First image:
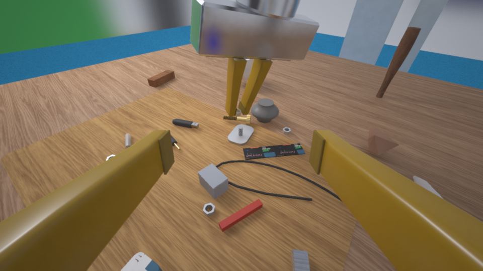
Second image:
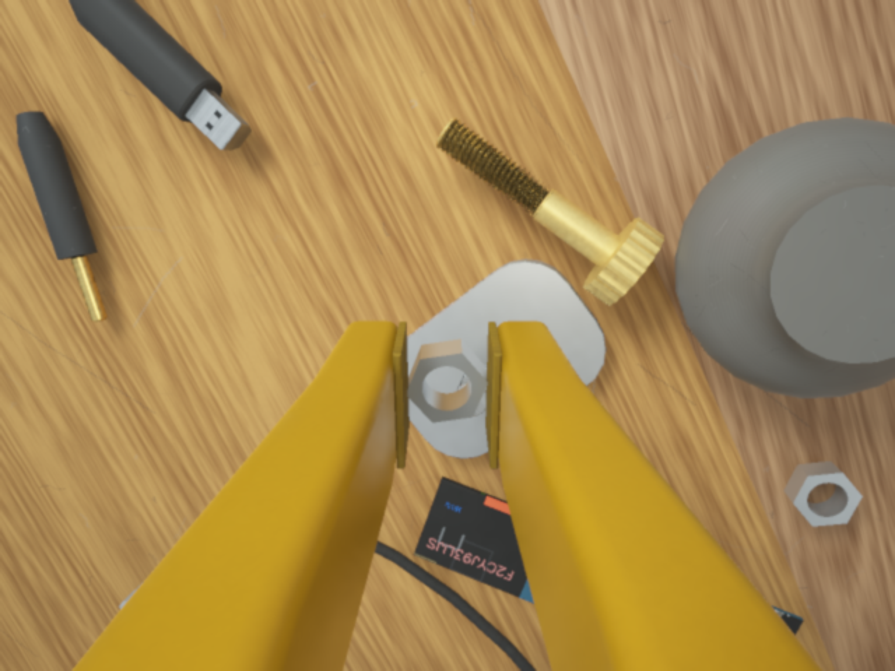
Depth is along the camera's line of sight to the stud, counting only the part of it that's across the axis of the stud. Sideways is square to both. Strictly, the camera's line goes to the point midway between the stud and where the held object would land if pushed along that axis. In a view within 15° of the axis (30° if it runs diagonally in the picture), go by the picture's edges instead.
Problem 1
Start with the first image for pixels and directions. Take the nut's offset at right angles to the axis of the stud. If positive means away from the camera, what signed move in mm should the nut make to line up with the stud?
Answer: -10.2 mm
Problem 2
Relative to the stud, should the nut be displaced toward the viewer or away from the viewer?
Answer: Toward the viewer
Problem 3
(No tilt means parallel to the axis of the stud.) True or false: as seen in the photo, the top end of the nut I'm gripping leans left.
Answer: False
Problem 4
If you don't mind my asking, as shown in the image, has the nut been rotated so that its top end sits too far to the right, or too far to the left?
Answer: Its top end sits 13° too far to the right.
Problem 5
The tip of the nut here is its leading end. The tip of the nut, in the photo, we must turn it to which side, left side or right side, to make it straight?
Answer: right
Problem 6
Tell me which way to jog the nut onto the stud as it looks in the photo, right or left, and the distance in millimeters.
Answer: Right, 7.1 millimeters
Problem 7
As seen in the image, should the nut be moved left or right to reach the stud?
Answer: Right
